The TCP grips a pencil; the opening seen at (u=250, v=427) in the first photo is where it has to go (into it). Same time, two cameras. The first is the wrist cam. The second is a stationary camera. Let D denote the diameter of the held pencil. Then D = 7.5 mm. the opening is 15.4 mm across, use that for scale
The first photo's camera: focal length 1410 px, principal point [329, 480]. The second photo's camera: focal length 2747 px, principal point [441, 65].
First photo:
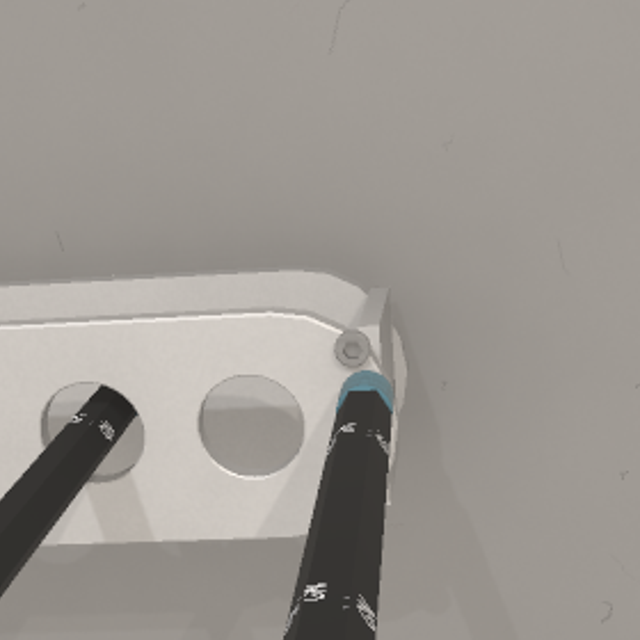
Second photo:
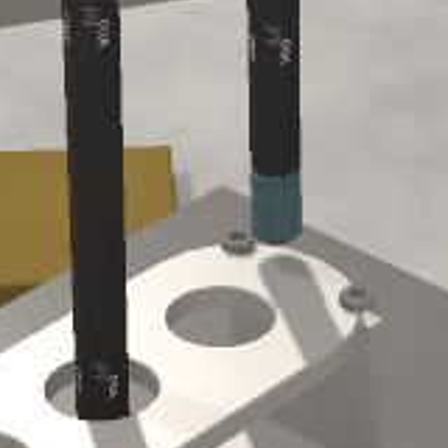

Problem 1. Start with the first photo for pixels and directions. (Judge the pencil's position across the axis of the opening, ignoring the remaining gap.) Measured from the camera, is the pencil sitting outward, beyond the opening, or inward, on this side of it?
Inward

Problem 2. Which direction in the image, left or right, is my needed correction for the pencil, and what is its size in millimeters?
Left, 14 mm

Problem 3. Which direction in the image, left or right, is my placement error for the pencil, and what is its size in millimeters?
Right, 14 mm

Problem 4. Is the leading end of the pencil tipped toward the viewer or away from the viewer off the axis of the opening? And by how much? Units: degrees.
Away, 4°

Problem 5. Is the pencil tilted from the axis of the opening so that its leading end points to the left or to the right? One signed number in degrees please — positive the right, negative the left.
-1
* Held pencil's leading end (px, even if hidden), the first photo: [366, 395]
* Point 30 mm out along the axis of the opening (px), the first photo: [214, 502]
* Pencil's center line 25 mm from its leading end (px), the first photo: [359, 441]
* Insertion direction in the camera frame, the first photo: [0.10, -0.35, 0.93]
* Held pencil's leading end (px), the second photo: [276, 236]
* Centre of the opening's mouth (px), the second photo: [220, 316]
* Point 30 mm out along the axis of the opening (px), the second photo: [219, 131]
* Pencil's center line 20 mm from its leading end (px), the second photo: [274, 112]
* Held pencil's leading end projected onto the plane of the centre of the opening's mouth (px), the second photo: [276, 255]
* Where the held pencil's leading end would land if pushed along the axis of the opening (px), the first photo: [368, 388]

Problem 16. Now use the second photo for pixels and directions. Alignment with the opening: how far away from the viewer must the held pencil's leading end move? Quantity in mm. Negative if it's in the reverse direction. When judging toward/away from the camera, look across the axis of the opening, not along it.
-16
